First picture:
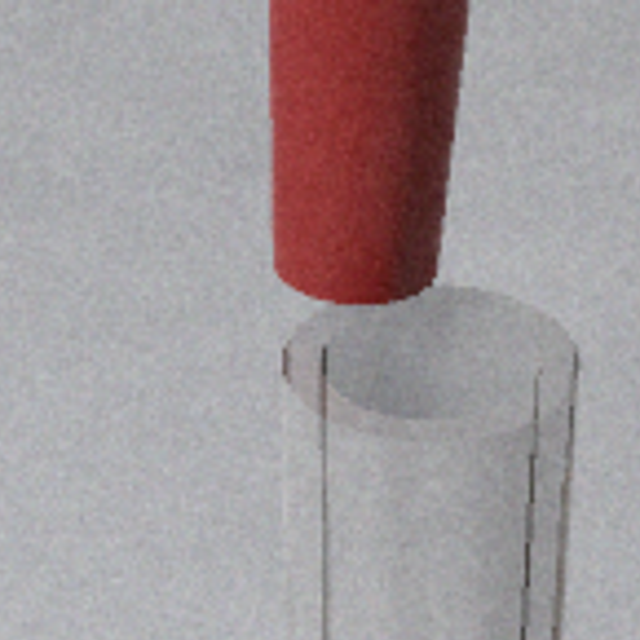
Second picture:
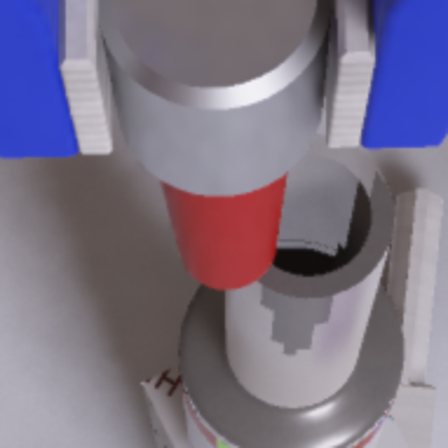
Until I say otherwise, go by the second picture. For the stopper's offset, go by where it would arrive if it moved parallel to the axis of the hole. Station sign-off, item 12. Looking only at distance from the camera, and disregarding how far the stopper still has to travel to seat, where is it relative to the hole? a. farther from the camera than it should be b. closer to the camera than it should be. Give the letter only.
b

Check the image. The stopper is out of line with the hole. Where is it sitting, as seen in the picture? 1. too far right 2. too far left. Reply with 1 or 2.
2

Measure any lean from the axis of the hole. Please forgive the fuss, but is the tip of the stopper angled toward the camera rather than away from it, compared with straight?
Yes

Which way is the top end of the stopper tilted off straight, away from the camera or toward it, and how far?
Away from the camera, 2 degrees
